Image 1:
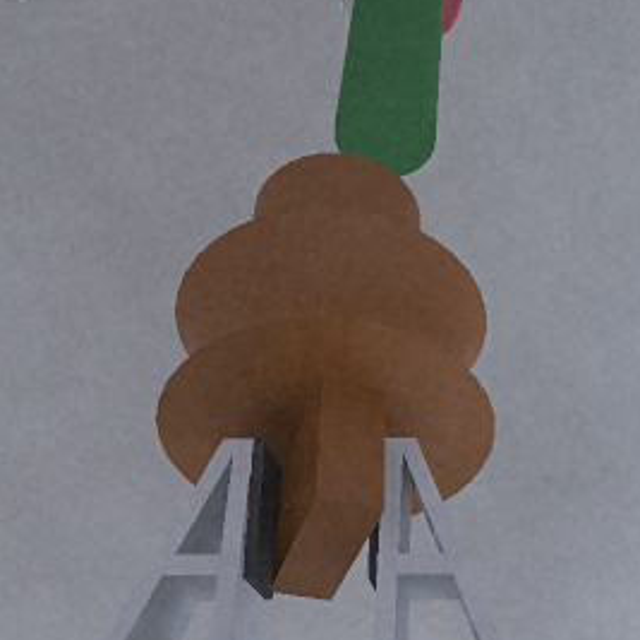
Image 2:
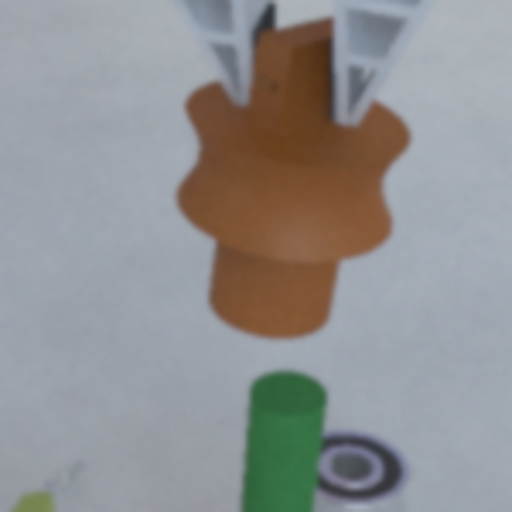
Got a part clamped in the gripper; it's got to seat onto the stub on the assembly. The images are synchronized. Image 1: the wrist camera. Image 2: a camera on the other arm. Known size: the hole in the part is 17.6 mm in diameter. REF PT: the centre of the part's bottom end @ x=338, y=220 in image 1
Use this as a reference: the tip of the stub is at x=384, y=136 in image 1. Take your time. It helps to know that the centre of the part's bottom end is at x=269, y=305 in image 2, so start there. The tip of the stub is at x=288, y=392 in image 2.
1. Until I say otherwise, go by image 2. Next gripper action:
Swing the part's rear end 3.9° left, pivoting on its leading end. Move the part 6 mm right and 1 mm to the near side. Then push it straight on.
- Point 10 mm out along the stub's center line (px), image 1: x=380, y=177
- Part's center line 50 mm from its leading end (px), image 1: x=326, y=495
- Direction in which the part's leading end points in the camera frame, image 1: [-0.05, -0.78, 0.62]
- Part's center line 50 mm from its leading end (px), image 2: x=306, y=72
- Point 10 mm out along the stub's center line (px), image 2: x=292, y=352
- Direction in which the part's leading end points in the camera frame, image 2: [-0.10, 0.77, 0.63]
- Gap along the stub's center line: 20 mm
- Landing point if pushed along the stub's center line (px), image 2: x=262, y=386
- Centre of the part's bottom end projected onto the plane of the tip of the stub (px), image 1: x=349, y=137
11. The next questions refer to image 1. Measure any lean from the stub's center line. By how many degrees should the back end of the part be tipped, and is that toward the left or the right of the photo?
3.6°, toward the left.
